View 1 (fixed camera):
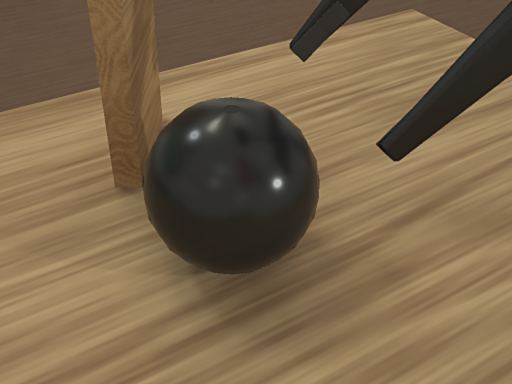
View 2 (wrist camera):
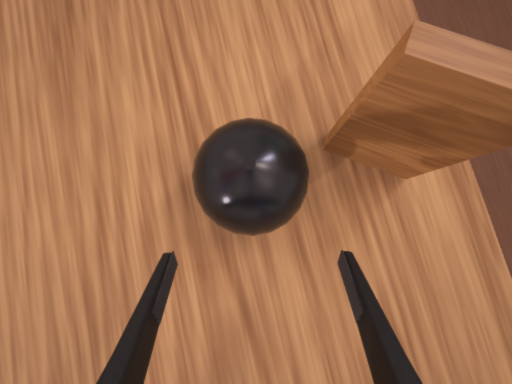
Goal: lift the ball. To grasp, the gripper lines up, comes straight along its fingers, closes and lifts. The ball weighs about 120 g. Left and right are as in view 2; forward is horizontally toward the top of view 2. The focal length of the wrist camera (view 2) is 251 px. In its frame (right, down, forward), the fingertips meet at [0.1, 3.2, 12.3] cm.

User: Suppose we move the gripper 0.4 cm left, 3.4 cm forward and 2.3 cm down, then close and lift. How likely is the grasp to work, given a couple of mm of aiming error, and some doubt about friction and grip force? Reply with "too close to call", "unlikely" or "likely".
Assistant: too close to call
